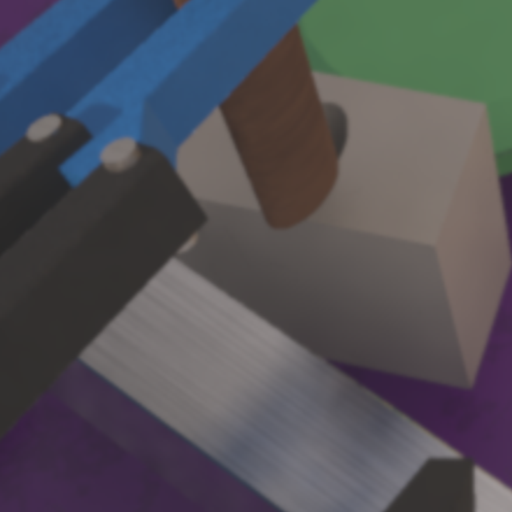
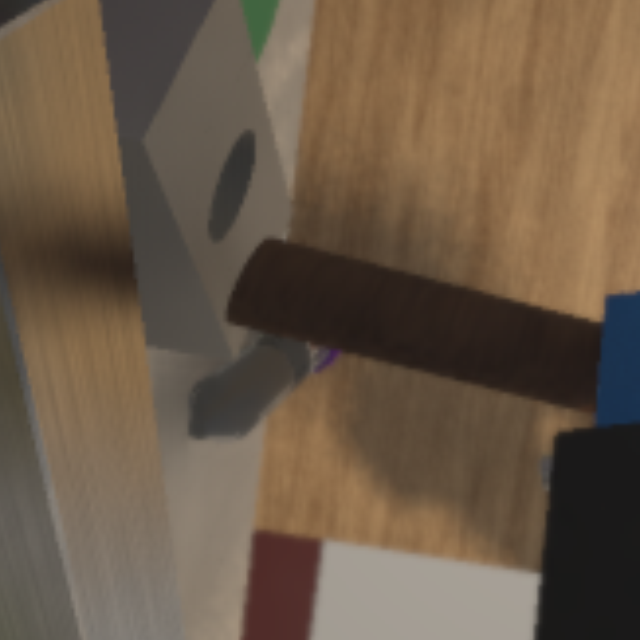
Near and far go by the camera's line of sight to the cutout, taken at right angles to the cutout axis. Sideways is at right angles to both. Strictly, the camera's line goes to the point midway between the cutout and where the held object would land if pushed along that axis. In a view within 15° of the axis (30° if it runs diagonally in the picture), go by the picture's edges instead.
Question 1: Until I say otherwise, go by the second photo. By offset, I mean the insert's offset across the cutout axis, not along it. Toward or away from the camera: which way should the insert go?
Away from the camera
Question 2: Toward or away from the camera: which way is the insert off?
Toward the camera
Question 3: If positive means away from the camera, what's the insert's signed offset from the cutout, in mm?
-4.0 mm
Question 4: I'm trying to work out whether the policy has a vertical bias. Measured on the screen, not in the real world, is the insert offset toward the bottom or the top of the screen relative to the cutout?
Bottom
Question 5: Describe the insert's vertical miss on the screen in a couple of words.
Too far down
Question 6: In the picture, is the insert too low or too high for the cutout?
It's too low in the picture.
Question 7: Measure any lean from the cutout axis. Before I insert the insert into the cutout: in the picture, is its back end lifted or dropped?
Dropped
